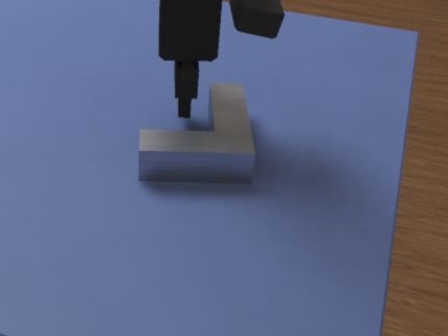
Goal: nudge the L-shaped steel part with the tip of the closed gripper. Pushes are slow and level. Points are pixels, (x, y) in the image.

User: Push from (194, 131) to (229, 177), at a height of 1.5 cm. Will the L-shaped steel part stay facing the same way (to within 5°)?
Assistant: No
